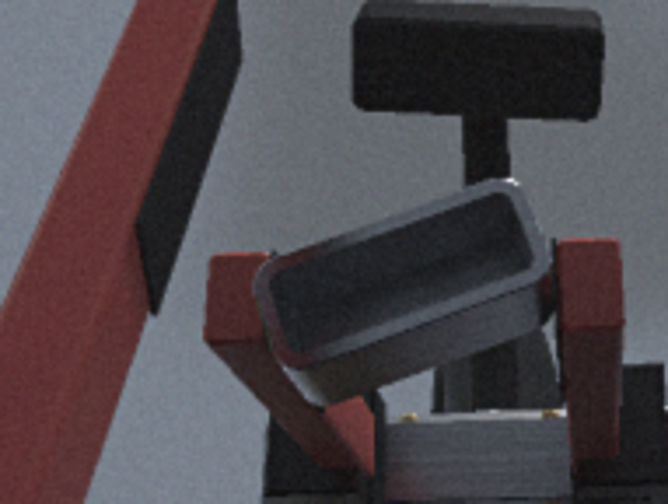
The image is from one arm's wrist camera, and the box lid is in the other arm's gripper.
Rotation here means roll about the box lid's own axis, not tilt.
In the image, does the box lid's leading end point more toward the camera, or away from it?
toward
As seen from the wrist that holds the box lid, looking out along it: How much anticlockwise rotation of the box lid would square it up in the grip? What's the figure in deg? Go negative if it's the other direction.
19
